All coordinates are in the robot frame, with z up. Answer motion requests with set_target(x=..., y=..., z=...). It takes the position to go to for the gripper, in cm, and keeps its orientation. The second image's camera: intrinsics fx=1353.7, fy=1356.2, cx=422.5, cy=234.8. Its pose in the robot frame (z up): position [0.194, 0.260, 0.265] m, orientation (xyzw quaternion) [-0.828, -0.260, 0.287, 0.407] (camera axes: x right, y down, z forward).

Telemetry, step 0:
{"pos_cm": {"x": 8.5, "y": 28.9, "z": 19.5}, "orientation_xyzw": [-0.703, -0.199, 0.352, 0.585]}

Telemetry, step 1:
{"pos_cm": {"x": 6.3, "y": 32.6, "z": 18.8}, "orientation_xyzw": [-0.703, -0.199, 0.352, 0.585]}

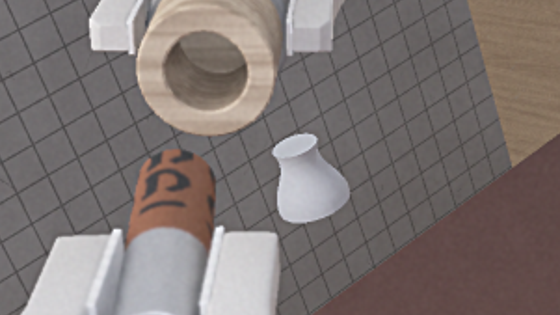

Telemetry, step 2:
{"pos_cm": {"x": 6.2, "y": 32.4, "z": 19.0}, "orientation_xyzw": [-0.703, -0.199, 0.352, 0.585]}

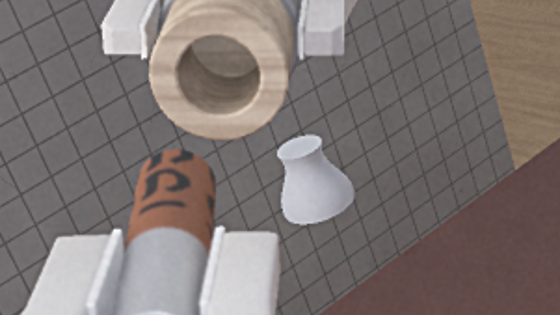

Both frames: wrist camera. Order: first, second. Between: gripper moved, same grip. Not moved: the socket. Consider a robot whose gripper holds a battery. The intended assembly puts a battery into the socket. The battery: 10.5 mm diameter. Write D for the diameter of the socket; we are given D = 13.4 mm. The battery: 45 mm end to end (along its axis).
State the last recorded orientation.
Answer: [-0.703, -0.199, 0.352, 0.585]

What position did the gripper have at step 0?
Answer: {"x": 8.5, "y": 28.9, "z": 19.5}

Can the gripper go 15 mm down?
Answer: set_target(x=6.2, y=32.4, z=17.5)
